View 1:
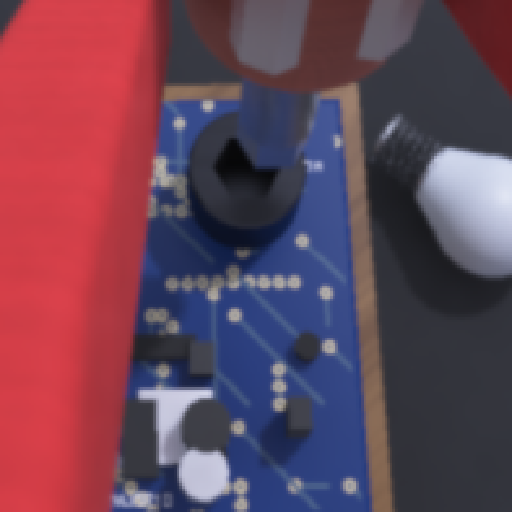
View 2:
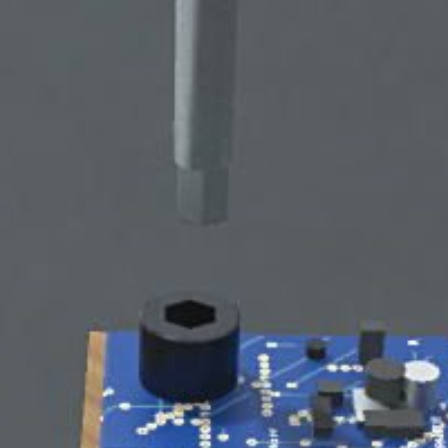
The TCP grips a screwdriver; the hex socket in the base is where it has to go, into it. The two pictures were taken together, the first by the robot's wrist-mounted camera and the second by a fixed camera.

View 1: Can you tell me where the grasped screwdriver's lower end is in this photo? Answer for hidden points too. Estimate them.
[272, 138]
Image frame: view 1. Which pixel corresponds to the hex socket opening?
[247, 166]
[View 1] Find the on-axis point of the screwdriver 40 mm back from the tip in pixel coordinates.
[292, 16]
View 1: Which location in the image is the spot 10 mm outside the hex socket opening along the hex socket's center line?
[250, 143]
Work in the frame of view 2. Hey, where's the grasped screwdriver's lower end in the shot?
[201, 214]
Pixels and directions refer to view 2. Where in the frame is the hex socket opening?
[190, 314]
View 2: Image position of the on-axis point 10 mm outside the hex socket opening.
[191, 259]
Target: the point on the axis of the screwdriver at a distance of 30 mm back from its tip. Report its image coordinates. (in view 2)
[206, 38]
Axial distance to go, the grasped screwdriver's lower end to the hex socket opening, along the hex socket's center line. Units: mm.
17 mm
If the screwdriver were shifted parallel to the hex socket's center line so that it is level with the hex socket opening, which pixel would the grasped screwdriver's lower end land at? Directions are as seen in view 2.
[199, 307]
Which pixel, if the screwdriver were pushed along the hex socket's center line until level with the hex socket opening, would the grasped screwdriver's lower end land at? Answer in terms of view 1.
[265, 177]
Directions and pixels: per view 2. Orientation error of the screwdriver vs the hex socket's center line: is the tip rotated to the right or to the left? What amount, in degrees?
0 degrees
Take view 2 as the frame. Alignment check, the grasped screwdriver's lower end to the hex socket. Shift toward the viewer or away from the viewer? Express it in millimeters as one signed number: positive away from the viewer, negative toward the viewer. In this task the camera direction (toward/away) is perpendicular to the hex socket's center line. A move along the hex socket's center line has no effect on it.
-2
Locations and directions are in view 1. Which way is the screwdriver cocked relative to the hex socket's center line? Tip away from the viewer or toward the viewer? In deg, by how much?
0 degrees
